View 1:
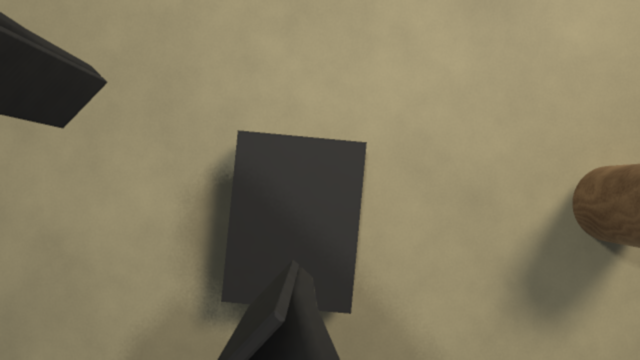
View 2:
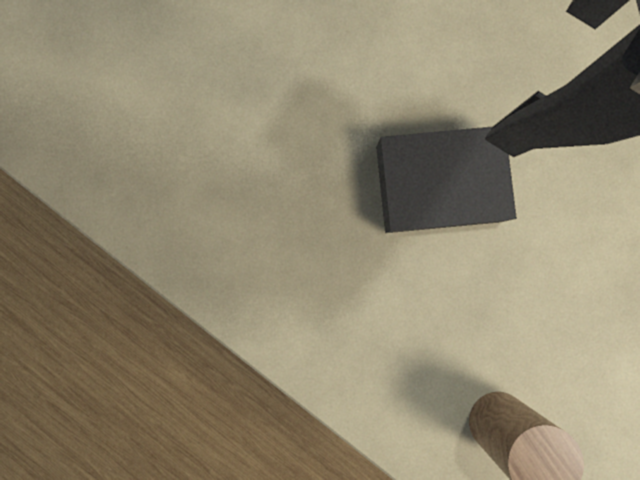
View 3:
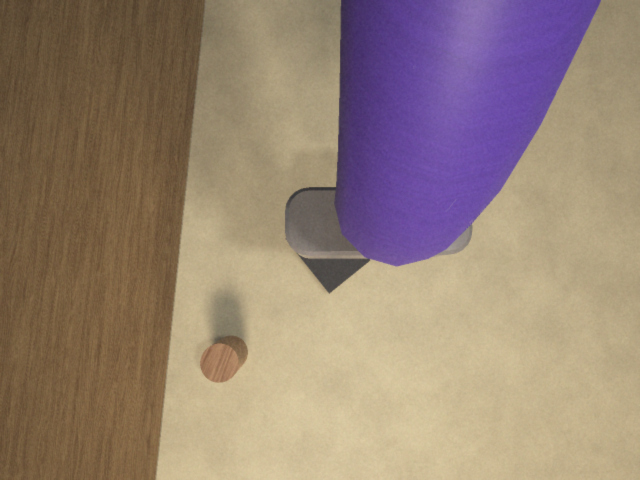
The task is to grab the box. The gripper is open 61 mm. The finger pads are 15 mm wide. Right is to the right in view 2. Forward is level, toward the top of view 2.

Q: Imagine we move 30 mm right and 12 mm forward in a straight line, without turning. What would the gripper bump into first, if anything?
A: Nothing
